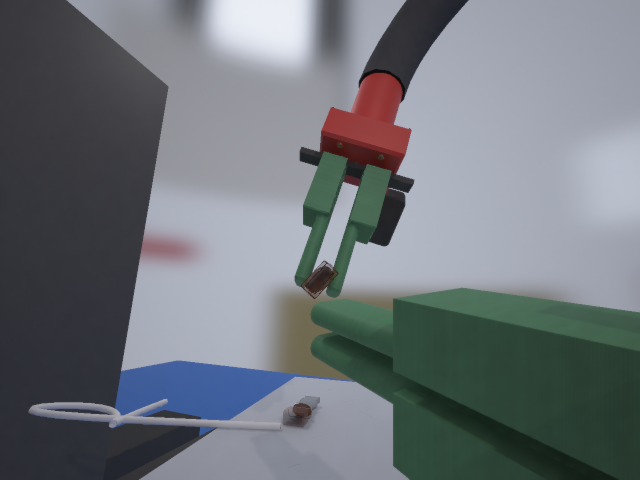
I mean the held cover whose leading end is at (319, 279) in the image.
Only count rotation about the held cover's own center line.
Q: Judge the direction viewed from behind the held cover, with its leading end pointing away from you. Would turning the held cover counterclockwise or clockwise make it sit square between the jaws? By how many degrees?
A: clockwise, 26 deg

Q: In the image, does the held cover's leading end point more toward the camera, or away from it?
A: toward

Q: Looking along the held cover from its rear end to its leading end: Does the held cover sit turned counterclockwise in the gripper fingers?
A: yes

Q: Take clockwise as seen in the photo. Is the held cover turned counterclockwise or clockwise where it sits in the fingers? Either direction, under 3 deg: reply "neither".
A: clockwise
